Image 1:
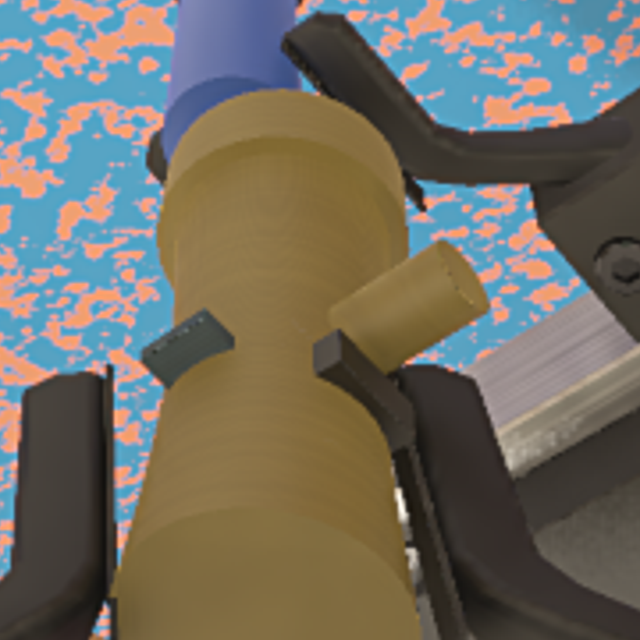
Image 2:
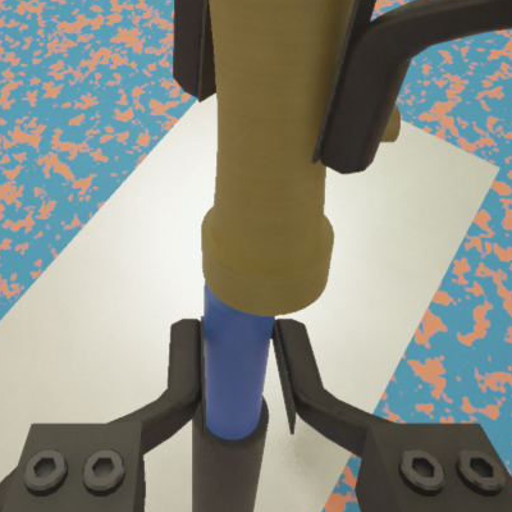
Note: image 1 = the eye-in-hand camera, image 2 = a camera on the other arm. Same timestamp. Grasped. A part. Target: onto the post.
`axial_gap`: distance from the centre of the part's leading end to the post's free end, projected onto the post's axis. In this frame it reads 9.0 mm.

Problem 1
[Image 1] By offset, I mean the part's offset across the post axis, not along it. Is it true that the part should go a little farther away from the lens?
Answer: No
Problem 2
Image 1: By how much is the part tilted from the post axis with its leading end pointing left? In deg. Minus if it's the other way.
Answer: -3
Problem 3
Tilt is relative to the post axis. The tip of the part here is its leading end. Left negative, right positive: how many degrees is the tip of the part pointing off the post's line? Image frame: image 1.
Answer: 3°
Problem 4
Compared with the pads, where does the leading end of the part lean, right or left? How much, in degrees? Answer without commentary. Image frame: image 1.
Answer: right, 9°
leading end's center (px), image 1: (283, 192)
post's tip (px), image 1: (233, 140)
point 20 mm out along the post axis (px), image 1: (229, 249)
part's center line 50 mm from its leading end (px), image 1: (263, 607)
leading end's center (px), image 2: (264, 267)
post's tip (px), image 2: (240, 285)
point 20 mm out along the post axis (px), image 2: (247, 208)
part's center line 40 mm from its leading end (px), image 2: (277, 58)
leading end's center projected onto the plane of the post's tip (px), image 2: (260, 300)
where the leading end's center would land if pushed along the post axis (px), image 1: (282, 146)
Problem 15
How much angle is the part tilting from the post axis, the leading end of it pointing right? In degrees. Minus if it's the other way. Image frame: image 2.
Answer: 2
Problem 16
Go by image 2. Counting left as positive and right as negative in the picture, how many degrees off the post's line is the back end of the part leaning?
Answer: 2°
